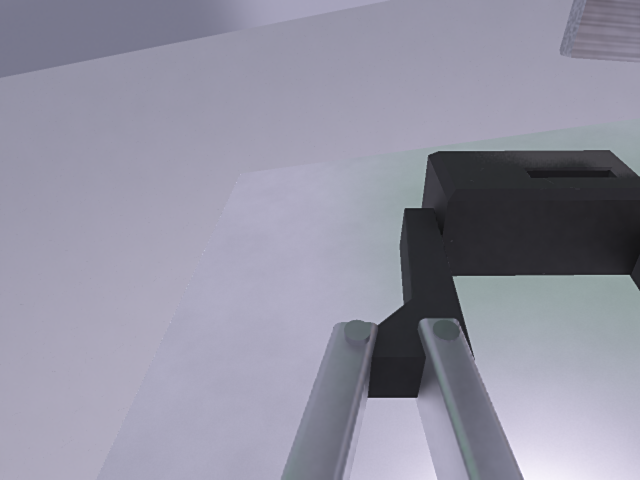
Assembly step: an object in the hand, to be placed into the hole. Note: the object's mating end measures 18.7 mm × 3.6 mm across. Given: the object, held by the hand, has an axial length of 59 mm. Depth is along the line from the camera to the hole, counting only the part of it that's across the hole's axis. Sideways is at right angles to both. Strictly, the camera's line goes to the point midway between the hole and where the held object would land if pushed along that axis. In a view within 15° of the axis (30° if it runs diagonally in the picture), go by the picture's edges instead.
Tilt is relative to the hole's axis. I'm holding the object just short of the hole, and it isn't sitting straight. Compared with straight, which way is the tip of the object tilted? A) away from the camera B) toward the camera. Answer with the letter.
B
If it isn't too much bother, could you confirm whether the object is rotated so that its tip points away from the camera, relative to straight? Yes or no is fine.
No
